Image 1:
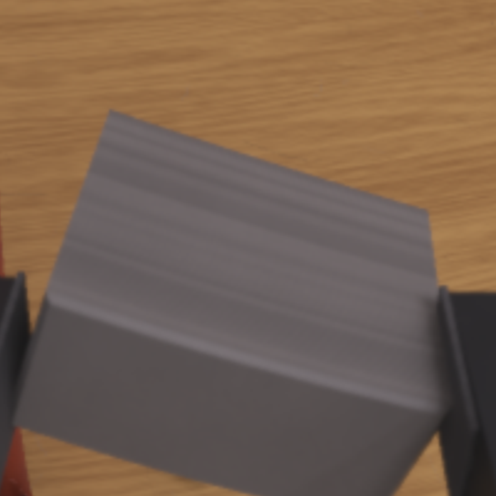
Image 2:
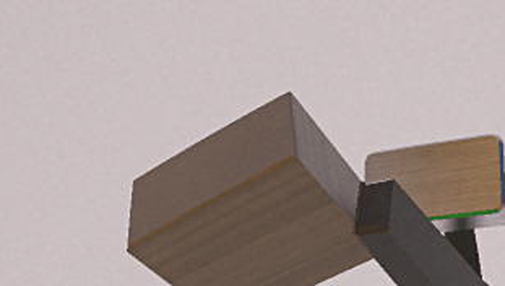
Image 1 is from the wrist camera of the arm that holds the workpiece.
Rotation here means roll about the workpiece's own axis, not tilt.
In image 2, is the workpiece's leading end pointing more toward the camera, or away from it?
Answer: Toward
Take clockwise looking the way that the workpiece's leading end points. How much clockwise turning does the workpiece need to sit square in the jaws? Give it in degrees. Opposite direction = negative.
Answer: -17
